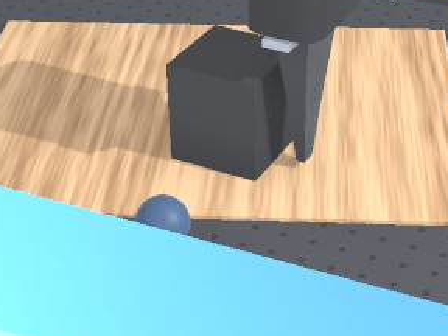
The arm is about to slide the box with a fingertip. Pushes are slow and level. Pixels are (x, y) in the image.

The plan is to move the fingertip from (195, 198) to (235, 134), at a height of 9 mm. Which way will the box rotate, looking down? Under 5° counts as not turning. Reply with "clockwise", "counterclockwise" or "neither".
neither
